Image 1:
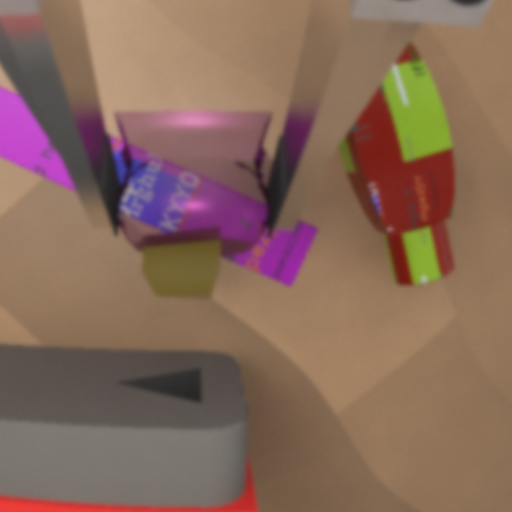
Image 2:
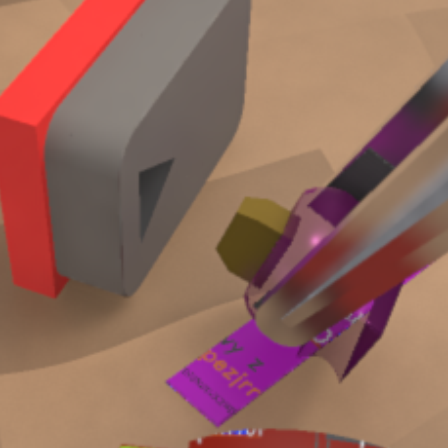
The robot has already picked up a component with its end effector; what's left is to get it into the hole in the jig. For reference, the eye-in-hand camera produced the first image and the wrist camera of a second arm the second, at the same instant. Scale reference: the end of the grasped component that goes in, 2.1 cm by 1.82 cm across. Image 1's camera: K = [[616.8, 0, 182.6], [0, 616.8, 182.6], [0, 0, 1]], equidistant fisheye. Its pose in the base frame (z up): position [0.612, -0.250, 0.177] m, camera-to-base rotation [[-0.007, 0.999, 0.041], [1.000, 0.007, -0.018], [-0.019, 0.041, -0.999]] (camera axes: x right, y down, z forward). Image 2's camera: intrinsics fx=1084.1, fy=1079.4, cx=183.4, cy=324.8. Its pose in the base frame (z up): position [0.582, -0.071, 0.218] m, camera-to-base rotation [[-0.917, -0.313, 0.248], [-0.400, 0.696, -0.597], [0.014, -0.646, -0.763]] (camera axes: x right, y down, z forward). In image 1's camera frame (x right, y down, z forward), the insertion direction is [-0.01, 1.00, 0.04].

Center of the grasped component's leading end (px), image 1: (193, 296)
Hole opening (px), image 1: (172, 383)
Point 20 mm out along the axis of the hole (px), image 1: (172, 307)
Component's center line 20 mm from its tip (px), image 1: (193, 214)
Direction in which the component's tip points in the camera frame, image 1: [-0.01, 0.96, -0.28]
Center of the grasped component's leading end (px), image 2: (232, 219)
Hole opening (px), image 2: (151, 191)
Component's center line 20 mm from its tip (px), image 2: (303, 260)
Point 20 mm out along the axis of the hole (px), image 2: (224, 214)
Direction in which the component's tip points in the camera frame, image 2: [-0.87, -0.50, -0.01]
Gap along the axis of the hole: 23.8 mm
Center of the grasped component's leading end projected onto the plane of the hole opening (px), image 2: (143, 191)
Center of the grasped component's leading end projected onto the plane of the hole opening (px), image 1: (192, 390)
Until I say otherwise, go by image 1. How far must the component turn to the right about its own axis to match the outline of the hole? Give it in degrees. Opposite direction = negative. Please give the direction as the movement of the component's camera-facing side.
0
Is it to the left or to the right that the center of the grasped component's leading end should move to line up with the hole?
Left
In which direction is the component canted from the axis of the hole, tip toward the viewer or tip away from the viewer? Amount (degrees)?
19° toward
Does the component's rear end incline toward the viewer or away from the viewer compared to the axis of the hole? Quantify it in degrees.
19° away
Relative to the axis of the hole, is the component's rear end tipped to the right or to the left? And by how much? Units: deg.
0°
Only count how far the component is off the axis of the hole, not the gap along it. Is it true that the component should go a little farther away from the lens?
Yes
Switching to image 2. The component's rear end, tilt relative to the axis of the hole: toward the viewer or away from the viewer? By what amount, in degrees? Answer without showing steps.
14° away
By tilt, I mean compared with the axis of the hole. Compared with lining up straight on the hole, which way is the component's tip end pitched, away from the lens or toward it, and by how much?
Toward the lens, 14°
